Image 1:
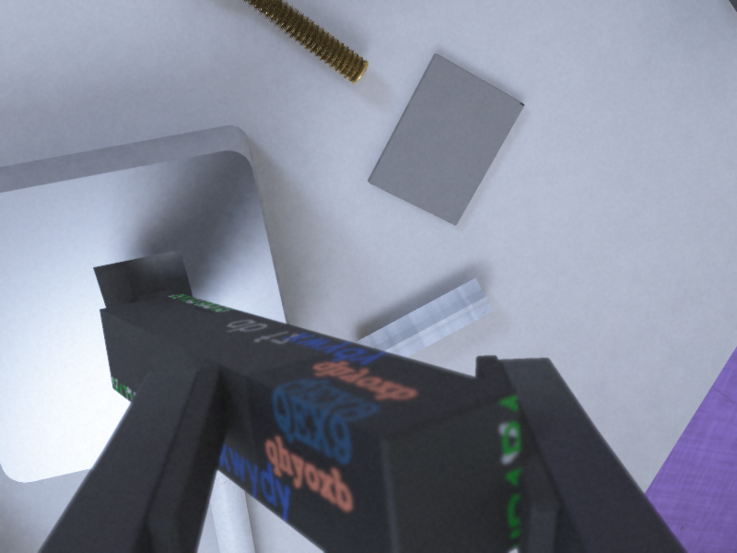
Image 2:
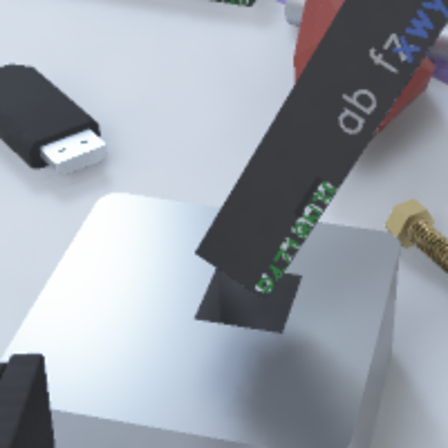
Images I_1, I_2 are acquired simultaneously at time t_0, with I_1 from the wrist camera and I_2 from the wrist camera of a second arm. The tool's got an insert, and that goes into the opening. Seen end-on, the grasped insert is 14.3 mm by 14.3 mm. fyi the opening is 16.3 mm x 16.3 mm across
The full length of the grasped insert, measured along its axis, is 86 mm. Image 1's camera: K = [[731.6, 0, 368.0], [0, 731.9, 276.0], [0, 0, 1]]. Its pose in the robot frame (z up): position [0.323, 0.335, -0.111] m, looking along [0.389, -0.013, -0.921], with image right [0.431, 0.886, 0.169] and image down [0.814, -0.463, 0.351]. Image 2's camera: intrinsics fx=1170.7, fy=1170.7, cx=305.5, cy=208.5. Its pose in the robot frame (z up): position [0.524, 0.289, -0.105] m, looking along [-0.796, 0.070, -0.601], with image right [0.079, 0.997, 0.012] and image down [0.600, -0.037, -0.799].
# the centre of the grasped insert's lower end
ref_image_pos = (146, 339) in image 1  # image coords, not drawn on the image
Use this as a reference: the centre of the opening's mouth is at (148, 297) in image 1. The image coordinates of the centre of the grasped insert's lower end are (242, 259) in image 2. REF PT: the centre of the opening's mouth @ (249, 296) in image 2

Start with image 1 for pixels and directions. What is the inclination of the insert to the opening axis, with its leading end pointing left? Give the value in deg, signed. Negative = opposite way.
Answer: 18
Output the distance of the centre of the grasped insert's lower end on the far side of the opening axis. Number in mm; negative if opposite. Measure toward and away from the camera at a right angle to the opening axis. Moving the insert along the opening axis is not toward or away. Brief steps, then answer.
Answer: Image 1: leading end at (146, 339), opening at (148, 297)
Image 2: leading end at (242, 259), opening at (249, 296)
Let g be the gap along the axis, d the offset away from image 1's camera, and s the offset to the right in image 1
s ≈ 1.6 mm
In image 1 it looks 7.4 mm out along the axis: 0.39 g + 0.92 d - 0.01 s = 7.4
In image 2 it looks 6.5 mm out along the axis: 0.75 g - 0.48 d - 0.46 s = 6.5
Solving: g = 11.6 mm, d = 3.1 mm
Answer: 3.1
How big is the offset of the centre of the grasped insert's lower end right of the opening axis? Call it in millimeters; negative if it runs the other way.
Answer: 1.6
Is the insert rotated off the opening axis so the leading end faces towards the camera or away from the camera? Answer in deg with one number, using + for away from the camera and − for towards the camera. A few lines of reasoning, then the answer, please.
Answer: Leading end at (146, 339)
50 mm back along its center line: (269, 400)
If it were straight, that would be at (98, 524)
The difference has a component of 126.2 px towards the camera
At about 7.28 px/mm, that's 126.2 / 7.28 = 17.3 mm
Its rear end leans asin(17.3 / 50) = 20° that way, so its leading end points away from the camera
Answer: 20
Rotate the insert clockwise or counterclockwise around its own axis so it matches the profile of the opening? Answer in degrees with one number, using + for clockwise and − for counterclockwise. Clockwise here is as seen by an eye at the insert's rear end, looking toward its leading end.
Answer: -8
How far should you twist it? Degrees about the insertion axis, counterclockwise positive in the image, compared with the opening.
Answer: +8
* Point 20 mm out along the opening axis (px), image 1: (135, 343)
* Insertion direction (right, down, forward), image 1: [-0.17, -0.35, 0.92]
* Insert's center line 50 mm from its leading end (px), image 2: (388, 27)
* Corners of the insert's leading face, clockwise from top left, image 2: (222, 220), (289, 265), (263, 301), (193, 254)
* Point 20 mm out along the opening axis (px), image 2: (247, 209)
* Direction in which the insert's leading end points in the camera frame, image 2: [-0.47, 0.74, 0.48]
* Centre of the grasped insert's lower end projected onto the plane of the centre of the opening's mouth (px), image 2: (243, 309)
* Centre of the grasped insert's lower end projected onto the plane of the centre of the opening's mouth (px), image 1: (152, 314)
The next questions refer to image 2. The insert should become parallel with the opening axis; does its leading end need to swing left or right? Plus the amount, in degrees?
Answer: Right, 28°
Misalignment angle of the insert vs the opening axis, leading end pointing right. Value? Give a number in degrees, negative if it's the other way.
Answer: -28
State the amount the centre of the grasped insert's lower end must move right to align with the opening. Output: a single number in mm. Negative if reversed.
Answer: 1.0
